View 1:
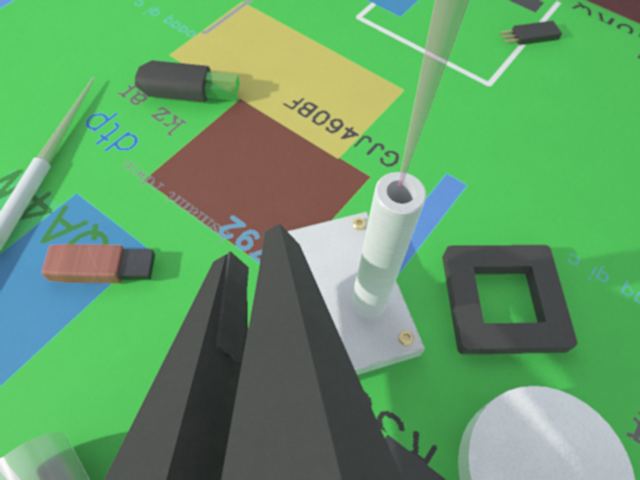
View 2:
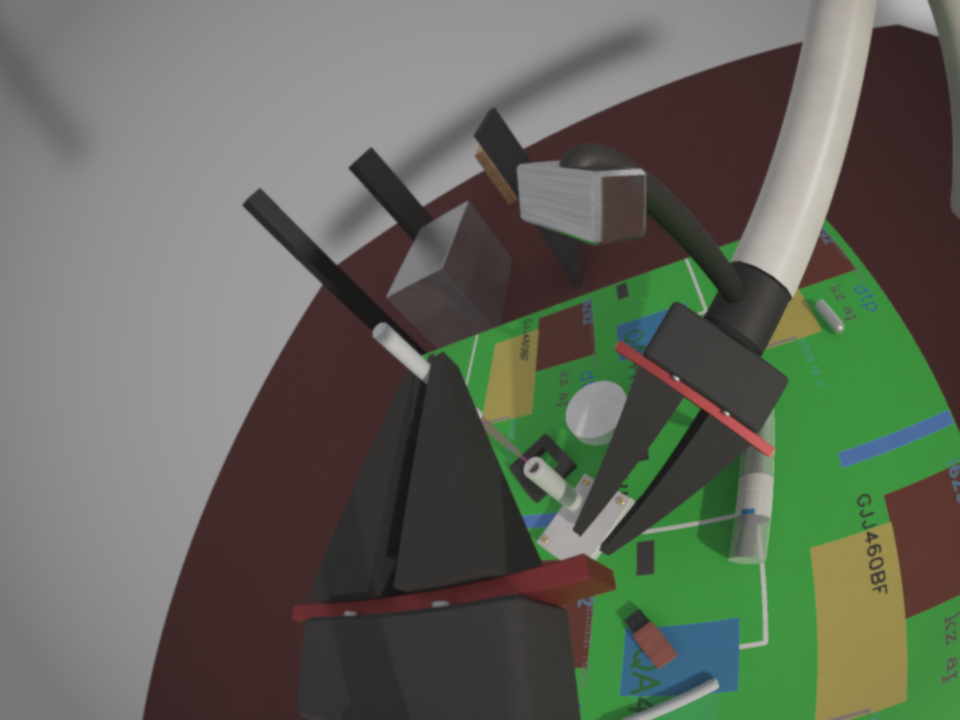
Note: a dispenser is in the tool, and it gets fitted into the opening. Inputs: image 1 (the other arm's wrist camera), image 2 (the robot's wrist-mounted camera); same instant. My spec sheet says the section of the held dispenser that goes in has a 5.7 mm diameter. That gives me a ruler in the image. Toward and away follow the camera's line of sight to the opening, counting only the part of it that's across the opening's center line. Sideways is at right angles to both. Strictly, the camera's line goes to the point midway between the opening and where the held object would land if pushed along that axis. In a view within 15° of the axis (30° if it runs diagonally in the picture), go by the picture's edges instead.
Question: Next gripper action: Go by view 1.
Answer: It's lined up and straight, so slide it straight in.
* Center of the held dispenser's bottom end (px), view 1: (400, 184)
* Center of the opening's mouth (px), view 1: (400, 191)
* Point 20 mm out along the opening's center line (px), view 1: (415, 141)
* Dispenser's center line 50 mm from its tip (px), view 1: (448, 12)
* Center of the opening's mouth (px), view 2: (533, 467)
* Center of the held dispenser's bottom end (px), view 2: (531, 465)
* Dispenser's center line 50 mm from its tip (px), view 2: (482, 422)
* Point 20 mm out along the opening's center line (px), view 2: (516, 452)
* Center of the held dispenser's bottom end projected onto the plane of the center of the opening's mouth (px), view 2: (534, 467)
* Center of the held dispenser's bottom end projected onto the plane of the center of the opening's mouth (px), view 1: (398, 192)
